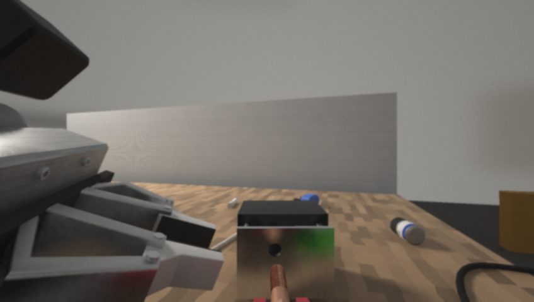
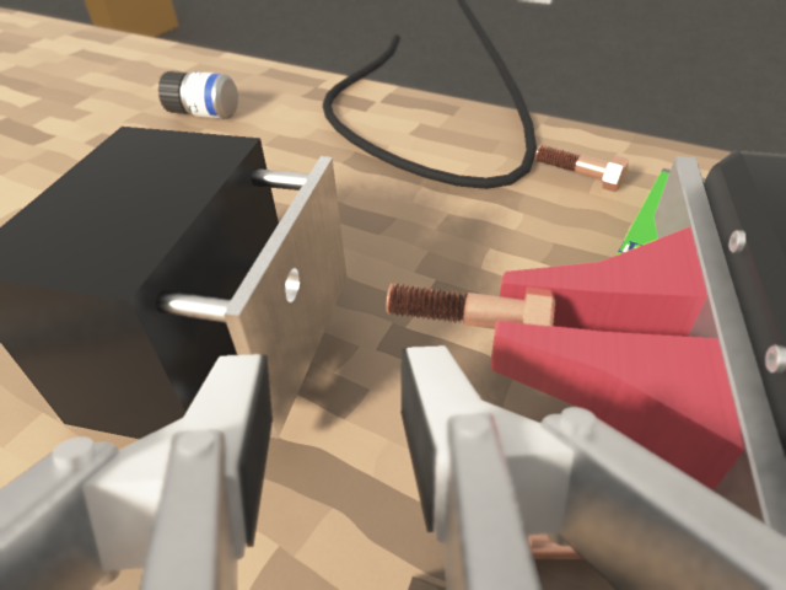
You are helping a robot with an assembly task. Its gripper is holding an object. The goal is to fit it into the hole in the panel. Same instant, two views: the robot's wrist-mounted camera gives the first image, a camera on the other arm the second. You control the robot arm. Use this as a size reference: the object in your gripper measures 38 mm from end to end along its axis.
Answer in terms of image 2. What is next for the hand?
It's lined up and straight, so push it straight in.
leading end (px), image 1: [277, 271]
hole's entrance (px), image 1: [275, 250]
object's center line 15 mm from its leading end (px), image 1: [279, 289]
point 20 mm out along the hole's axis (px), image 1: [276, 266]
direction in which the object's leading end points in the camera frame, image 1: [-0.01, 0.00, 1.00]
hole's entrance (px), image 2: [292, 285]
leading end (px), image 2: [389, 298]
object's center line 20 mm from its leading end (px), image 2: [472, 309]
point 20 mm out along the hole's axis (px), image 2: [369, 295]
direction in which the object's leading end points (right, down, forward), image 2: [-0.97, -0.13, 0.19]
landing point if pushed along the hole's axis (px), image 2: [292, 285]
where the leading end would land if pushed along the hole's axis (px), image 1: [275, 250]
